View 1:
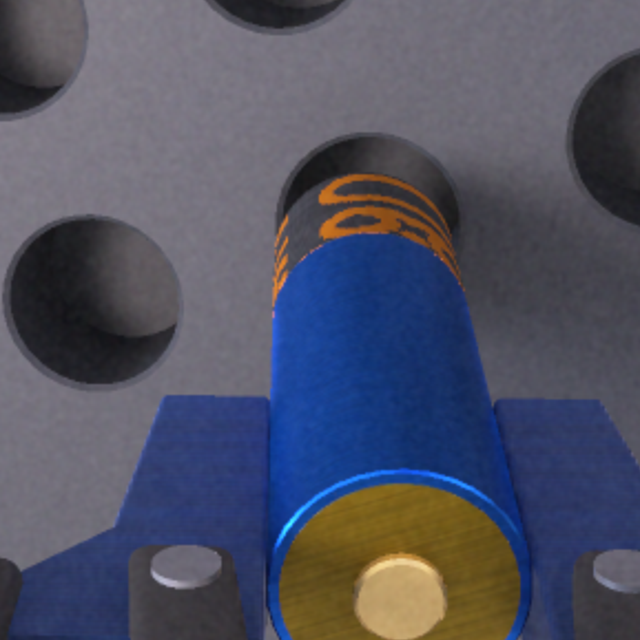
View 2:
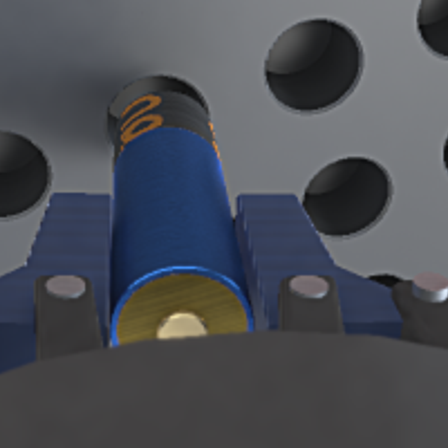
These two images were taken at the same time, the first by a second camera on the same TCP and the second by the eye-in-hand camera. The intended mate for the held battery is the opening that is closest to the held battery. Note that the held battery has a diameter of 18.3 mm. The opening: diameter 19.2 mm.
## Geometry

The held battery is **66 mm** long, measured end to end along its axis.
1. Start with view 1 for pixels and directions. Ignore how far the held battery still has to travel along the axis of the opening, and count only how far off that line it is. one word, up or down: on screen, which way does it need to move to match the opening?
up

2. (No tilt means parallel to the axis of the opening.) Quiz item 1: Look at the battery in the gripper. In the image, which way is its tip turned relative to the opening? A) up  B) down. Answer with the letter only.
A

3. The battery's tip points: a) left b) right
a

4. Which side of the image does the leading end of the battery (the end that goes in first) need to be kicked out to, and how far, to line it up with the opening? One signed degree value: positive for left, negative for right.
-7°
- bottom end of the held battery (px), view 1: [363, 255]
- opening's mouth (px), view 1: [370, 225]
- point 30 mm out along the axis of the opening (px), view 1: [343, 304]
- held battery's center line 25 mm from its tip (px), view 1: [374, 353]
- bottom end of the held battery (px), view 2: [163, 136]
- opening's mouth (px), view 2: [157, 123]
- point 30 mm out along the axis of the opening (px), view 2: [184, 204]
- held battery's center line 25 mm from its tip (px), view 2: [169, 195]
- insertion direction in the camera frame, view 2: [-0.12, -0.40, 0.91]
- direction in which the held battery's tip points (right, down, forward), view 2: [0.01, -0.31, 0.95]
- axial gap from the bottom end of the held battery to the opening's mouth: 7.9 mm
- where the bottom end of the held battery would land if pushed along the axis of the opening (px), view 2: [157, 117]
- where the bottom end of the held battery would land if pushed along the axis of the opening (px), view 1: [369, 236]

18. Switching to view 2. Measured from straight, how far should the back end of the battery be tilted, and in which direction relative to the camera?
8°, away from the camera
